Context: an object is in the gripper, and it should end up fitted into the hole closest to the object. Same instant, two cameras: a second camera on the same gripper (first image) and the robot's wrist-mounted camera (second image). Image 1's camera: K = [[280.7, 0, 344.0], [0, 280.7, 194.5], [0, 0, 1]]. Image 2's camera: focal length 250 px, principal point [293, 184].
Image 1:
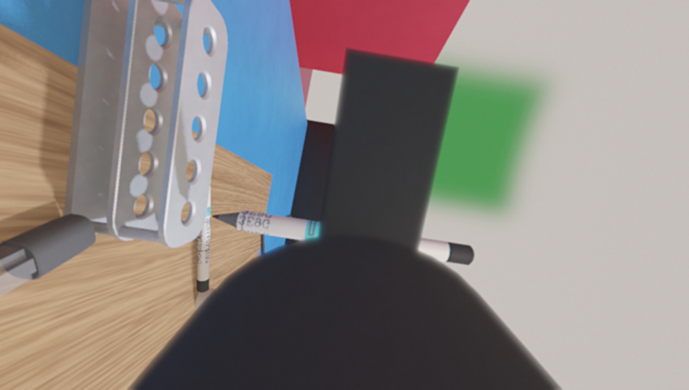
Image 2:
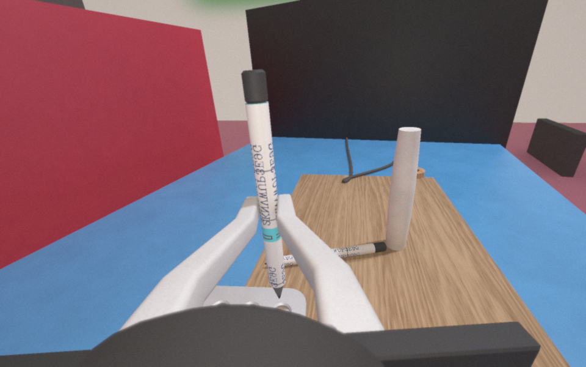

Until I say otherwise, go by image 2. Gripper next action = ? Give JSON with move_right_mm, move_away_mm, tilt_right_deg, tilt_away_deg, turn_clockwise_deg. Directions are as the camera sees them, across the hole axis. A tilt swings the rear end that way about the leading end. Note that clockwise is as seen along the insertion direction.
{"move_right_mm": 0.2, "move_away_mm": -0.3, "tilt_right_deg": 0, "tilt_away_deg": 0, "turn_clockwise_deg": 0}
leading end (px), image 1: [212, 216]
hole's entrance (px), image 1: [188, 213]
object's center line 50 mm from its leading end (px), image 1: [318, 232]
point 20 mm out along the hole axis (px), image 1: [231, 219]
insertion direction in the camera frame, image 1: [-0.99, -0.16, -0.03]
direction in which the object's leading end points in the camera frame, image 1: [-0.99, -0.16, -0.03]
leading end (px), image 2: [279, 298]
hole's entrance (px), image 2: [281, 311]
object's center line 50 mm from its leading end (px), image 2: [271, 227]
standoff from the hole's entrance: 11 mm
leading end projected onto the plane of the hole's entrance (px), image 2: [280, 311]
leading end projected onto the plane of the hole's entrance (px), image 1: [189, 212]
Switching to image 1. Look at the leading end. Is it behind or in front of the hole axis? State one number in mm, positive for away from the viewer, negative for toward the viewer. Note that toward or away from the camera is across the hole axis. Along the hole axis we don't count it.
0
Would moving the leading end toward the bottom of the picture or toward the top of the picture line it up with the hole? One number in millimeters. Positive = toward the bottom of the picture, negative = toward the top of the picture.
0
